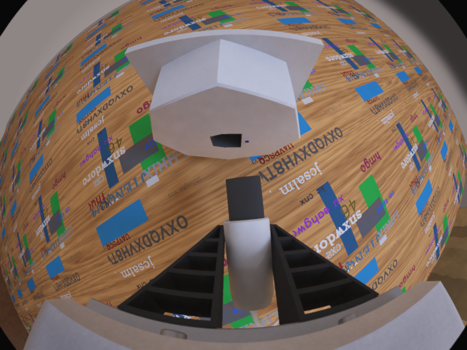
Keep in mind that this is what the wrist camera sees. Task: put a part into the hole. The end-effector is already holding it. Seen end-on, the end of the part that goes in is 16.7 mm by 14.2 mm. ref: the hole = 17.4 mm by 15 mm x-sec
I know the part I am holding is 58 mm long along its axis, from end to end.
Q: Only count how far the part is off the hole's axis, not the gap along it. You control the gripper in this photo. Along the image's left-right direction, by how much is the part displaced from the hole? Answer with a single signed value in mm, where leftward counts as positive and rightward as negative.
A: -7.3 mm
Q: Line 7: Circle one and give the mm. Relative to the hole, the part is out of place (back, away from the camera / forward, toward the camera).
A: Forward, toward the camera, 2.8 mm
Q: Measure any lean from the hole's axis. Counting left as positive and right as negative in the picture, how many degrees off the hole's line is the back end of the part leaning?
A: -5.1°
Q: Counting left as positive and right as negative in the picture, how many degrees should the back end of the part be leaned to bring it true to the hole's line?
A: 5.1°
